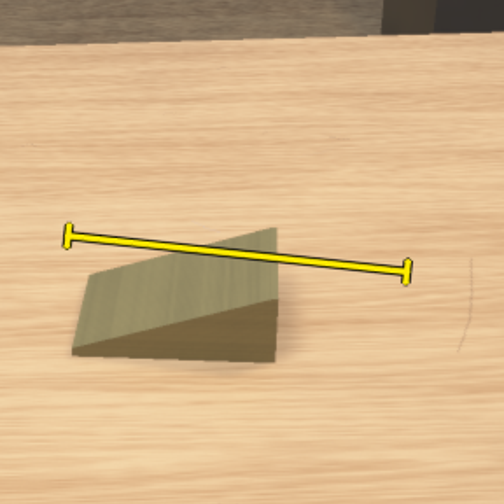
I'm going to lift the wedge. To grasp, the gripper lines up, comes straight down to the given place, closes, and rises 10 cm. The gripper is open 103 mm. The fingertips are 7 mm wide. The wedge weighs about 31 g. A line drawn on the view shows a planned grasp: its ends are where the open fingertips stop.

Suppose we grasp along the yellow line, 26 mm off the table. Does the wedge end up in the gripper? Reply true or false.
false
